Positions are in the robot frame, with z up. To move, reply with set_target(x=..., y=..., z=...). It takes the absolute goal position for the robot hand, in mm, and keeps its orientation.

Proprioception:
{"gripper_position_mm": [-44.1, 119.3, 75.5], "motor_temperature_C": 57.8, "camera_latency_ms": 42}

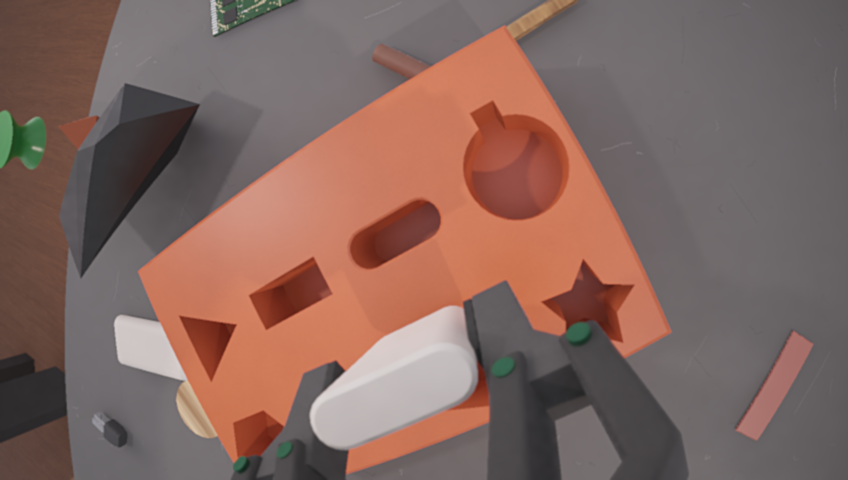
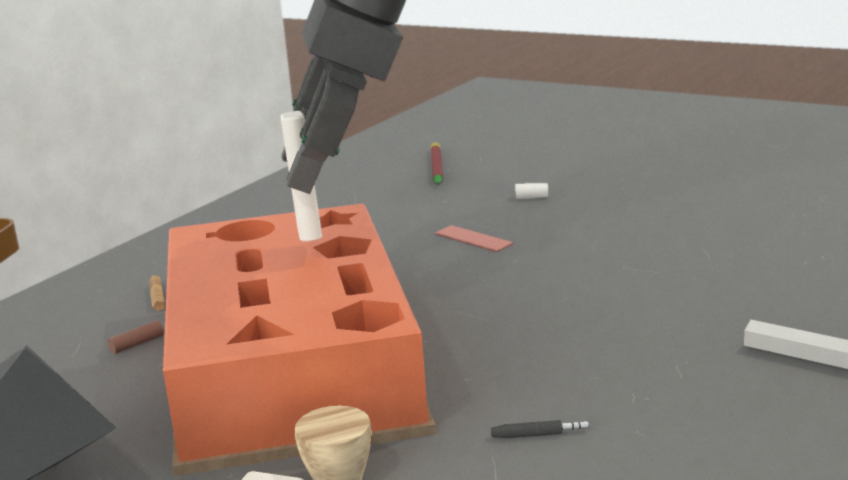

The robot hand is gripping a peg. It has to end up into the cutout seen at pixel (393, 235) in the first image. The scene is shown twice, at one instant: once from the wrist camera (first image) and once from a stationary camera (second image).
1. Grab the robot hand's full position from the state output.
[-44.1, 119.3, 75.5]
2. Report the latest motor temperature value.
57.8 C
